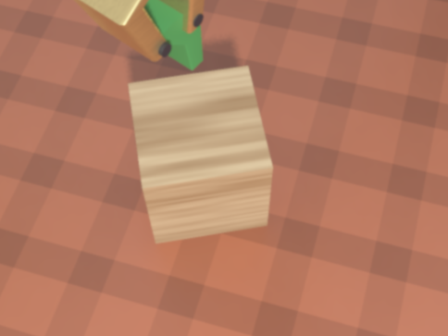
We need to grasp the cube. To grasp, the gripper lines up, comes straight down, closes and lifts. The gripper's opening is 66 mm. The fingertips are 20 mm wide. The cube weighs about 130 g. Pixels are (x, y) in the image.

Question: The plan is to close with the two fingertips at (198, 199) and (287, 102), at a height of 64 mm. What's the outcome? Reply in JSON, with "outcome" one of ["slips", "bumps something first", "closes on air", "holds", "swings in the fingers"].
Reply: {"outcome": "closes on air"}
